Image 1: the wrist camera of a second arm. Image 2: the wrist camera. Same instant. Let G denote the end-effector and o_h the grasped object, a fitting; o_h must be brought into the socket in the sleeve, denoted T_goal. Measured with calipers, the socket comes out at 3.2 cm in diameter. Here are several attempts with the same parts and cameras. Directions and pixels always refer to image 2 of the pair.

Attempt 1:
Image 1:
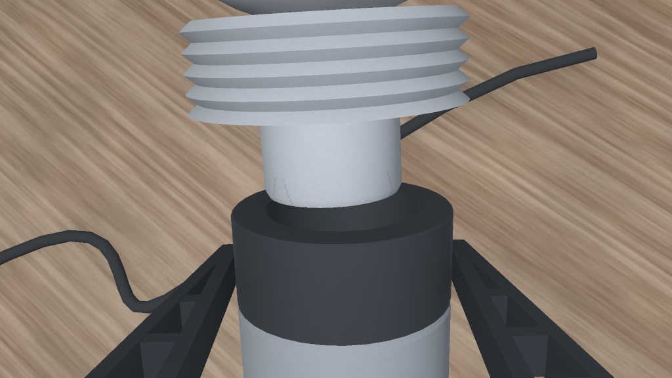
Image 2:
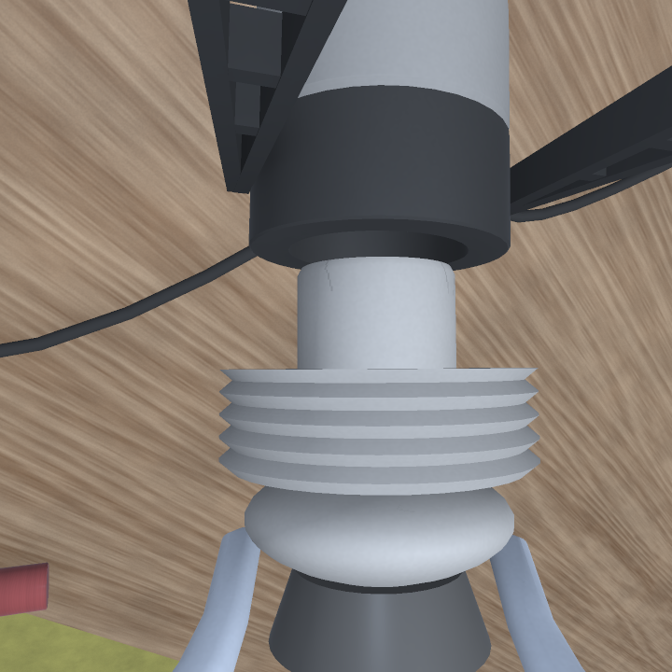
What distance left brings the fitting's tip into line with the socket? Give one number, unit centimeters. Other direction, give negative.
-0.04
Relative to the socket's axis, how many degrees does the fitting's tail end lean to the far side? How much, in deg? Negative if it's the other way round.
+2
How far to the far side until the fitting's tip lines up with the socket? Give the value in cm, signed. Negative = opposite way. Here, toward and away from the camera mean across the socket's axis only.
-0.60
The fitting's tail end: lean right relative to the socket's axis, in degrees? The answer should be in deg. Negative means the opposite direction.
+1
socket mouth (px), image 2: [377, 253]

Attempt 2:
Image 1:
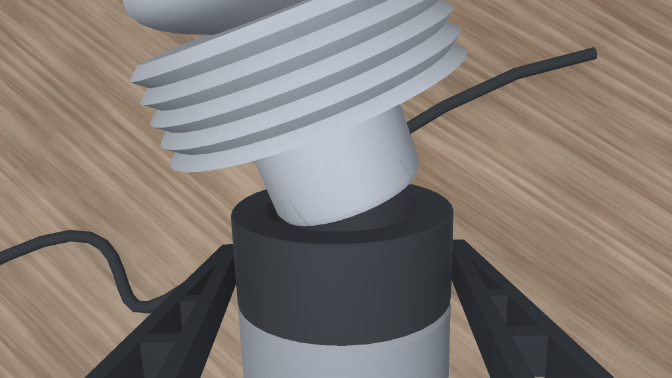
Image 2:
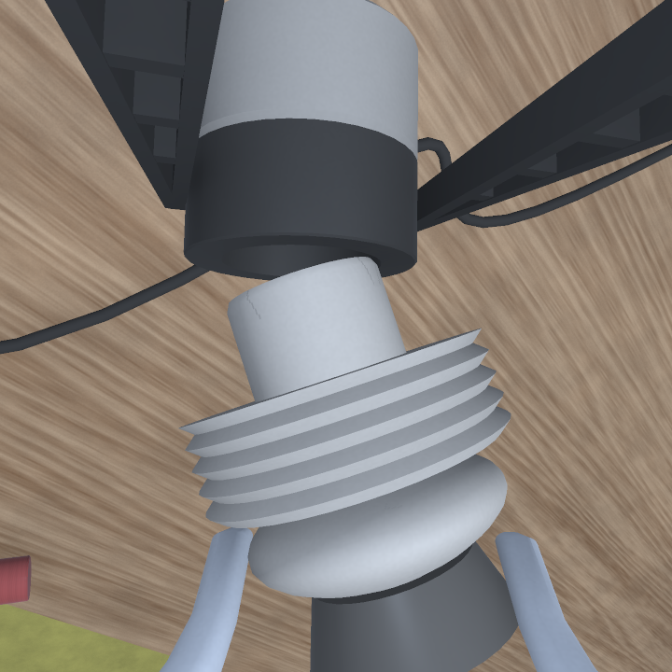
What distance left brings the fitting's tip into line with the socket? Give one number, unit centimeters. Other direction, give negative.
-0.01
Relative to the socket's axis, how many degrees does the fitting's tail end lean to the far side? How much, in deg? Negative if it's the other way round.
0
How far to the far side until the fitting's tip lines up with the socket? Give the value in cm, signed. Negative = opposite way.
+0.65
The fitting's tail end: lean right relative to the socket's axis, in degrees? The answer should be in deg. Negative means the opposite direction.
+19
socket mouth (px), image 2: [301, 263]

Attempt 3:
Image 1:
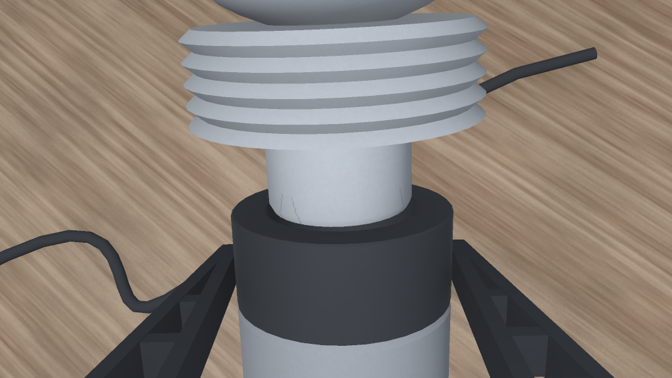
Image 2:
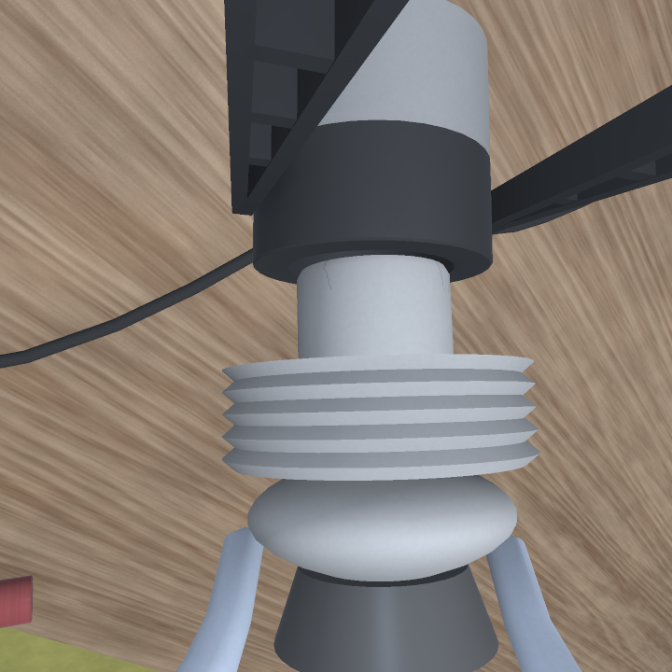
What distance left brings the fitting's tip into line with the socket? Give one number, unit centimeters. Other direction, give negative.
+0.02
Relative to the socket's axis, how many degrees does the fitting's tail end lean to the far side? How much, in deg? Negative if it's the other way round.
-1
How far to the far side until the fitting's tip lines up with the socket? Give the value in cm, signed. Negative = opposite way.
-0.02
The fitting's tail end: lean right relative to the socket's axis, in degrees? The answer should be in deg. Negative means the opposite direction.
+2
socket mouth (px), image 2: [371, 269]

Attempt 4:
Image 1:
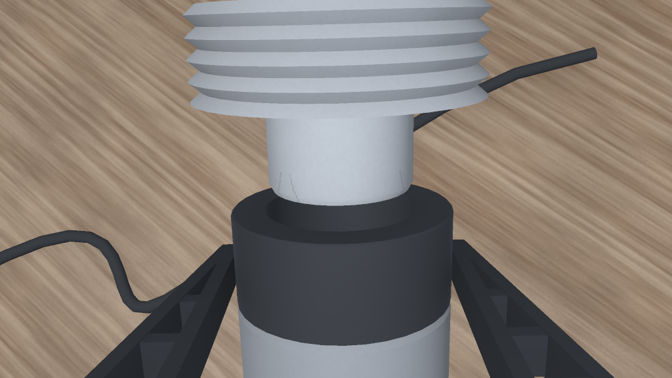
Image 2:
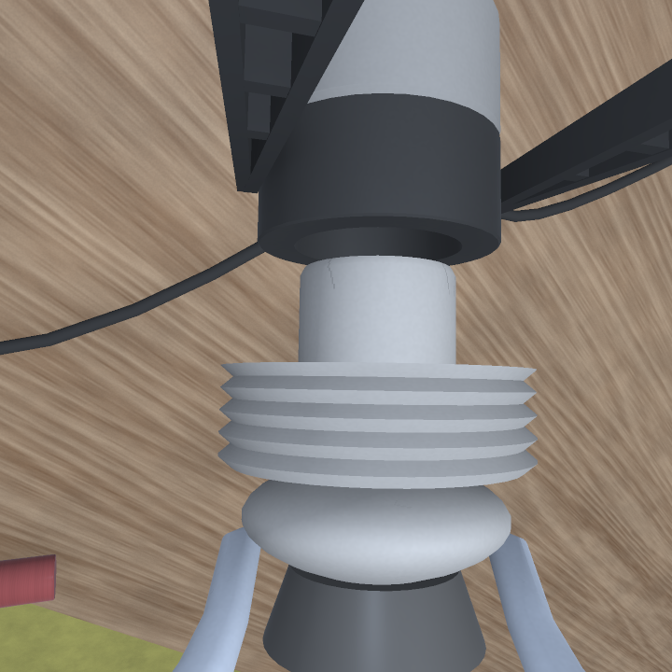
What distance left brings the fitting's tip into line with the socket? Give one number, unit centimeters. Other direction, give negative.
0.00
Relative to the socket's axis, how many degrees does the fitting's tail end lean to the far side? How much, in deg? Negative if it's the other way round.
0
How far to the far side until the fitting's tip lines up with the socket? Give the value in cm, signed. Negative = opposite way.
0.00
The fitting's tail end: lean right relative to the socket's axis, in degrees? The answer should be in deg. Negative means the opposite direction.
0
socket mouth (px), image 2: [377, 248]

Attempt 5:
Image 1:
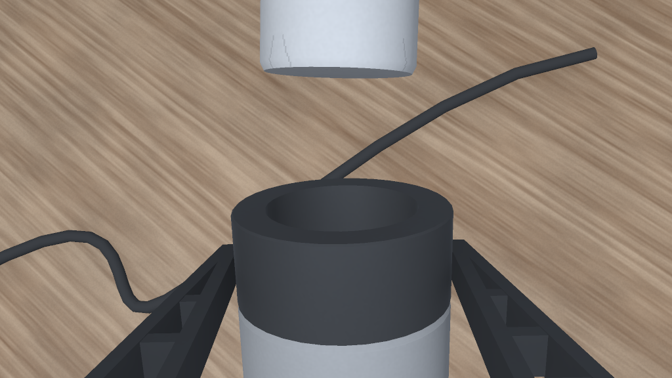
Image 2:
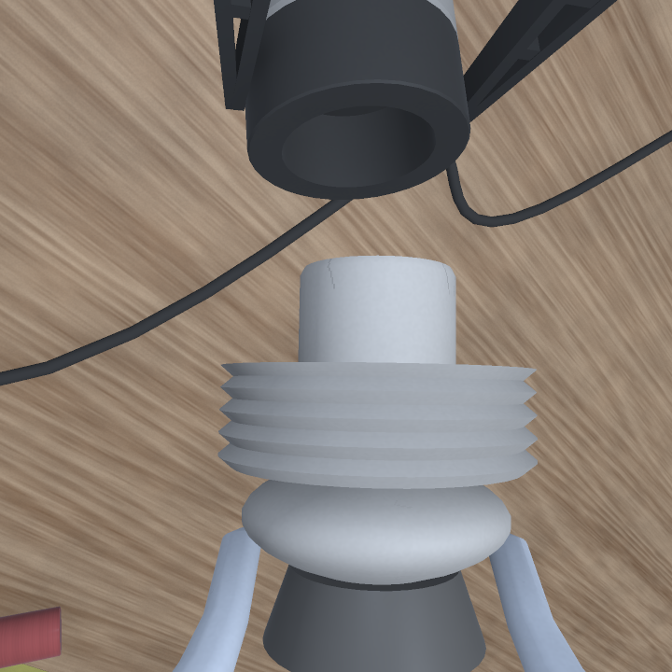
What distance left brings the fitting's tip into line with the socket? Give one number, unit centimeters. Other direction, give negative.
+0.15
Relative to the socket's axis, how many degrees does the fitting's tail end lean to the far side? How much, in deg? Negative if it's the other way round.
+8
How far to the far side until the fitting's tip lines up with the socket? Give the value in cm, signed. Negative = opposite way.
+0.36
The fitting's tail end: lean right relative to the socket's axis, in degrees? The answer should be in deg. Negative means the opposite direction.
-6
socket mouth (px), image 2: [358, 151]

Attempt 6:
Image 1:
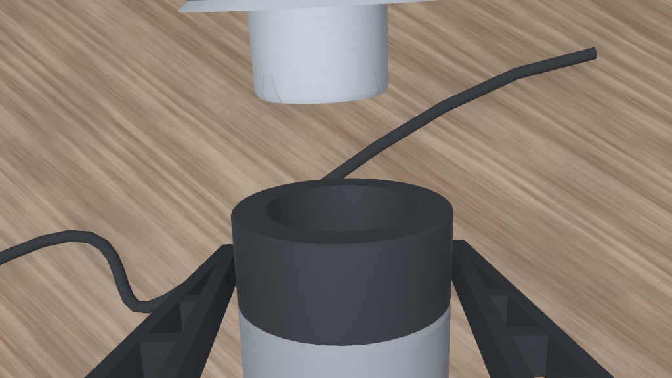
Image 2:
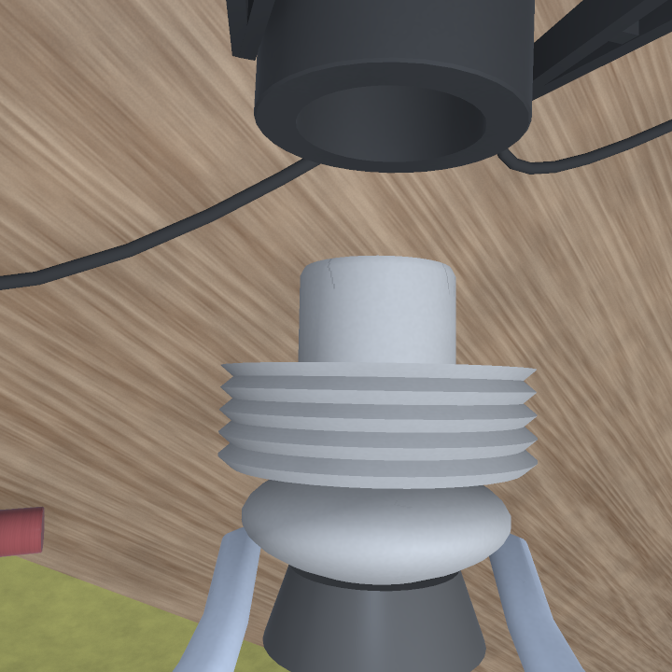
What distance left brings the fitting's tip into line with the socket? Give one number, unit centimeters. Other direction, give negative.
-0.12
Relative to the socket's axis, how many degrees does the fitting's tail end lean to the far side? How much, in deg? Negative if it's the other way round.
-1
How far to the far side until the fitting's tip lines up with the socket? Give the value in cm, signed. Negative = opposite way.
-1.46
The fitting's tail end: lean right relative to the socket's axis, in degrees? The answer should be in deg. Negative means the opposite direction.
+2
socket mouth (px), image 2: [390, 129]
